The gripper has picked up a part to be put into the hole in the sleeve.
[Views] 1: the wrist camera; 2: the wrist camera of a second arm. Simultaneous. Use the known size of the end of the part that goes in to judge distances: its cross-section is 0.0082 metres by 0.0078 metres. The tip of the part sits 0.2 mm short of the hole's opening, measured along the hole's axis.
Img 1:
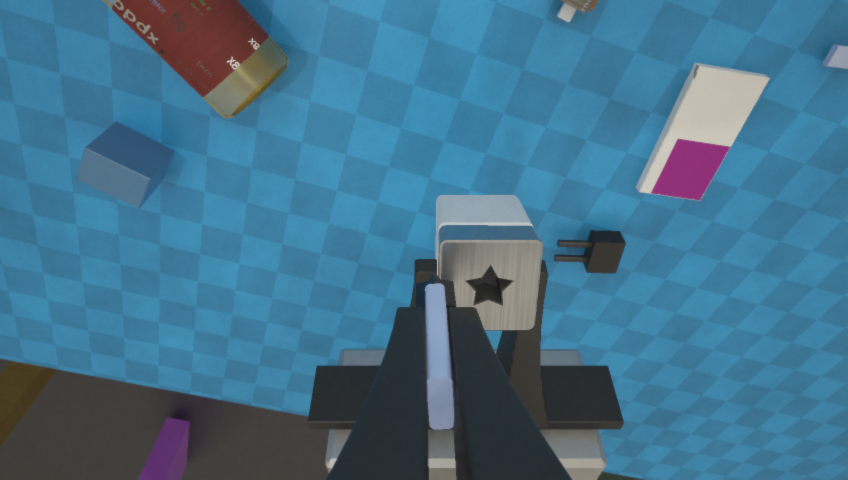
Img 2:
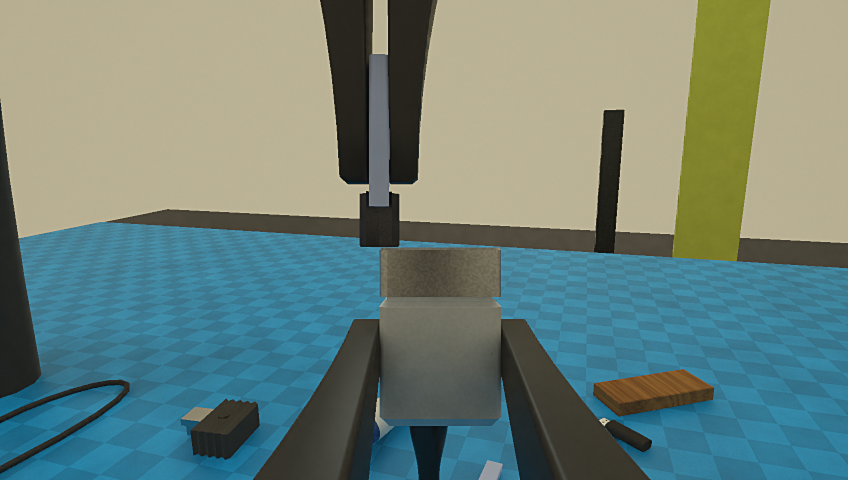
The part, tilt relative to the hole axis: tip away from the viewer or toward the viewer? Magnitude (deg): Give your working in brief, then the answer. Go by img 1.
If it were straight, the part would be seen about 29° from end-on
It's seen about 29° from end-on
Its rear end leans 29 - 29 = 0°
Answer: 0°
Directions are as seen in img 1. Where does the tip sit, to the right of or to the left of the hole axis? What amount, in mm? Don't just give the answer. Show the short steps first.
Tip at [435, 287], hole at [489, 287]
Gap along the axis ≈ 0.2 mm
Pushed straight in, it lands at [435, 286]
Its miss has a component of 53.4 px to the left
Scale that way ≈ 4.51 px/mm
Offset = 53.4 / 4.51 = 11.8 mm
Answer: left, 11.8 mm
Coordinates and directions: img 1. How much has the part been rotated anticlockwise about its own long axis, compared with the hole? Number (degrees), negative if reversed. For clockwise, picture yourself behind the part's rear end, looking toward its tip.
4
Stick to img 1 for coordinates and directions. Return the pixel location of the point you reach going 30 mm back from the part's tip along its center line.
[439, 373]
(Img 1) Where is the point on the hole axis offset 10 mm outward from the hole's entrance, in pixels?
[495, 311]
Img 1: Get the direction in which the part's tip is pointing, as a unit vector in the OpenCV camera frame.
[0.00, -0.40, 0.92]
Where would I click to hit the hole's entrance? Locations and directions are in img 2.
[438, 247]
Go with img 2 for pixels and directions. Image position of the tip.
[379, 246]
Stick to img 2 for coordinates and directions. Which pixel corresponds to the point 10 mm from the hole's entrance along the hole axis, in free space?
[438, 198]
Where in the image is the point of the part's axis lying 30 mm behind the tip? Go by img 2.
[379, 99]
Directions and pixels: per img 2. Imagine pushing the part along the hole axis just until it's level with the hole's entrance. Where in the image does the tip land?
[379, 247]
